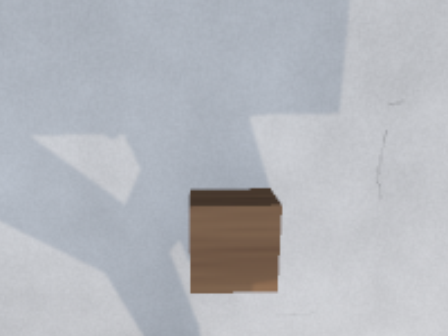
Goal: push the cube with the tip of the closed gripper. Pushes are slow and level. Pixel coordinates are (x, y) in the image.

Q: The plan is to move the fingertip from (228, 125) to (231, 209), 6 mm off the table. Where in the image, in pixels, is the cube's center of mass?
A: (231, 238)

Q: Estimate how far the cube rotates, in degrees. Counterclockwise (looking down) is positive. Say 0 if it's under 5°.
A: 0
